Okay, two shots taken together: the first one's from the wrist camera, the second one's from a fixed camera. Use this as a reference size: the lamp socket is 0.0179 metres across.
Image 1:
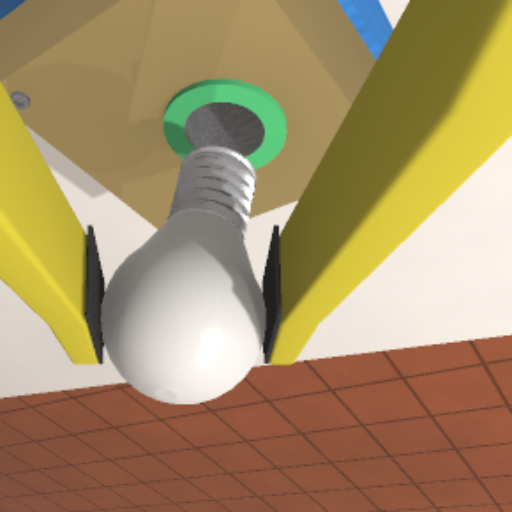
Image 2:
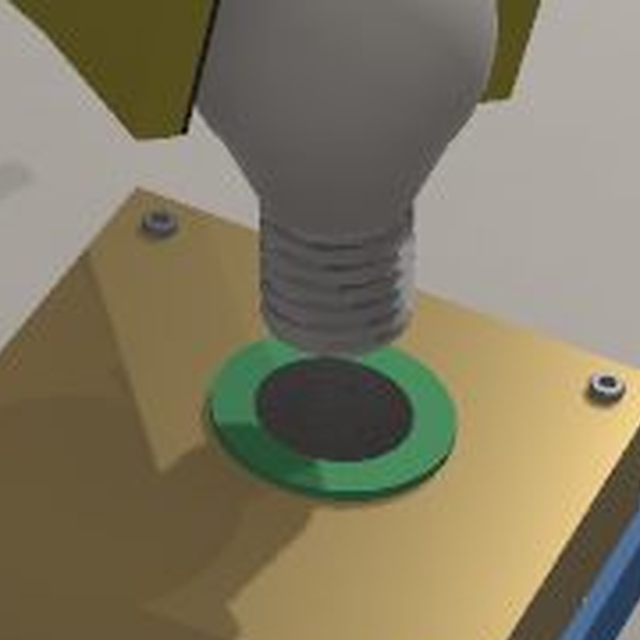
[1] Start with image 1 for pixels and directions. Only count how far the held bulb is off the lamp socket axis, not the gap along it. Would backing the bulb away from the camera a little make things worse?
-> No

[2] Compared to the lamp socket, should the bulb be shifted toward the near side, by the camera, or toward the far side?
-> Toward the far side, 2 mm.

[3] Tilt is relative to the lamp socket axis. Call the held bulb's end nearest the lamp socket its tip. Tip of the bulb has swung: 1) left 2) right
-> 2

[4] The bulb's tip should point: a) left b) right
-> a

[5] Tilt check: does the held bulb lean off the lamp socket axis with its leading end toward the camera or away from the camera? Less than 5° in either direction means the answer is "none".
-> none
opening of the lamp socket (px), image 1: (224, 132)
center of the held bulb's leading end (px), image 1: (219, 172)
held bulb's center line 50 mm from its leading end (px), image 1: (169, 378)
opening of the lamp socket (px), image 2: (334, 409)
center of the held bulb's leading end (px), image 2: (337, 312)
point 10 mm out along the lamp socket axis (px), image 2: (344, 338)
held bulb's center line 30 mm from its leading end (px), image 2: (336, 83)
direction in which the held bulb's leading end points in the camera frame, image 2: [-0.03, 0.68, 0.74]
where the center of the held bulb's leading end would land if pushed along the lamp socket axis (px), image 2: (325, 397)
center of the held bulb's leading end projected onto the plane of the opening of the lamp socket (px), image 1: (224, 125)
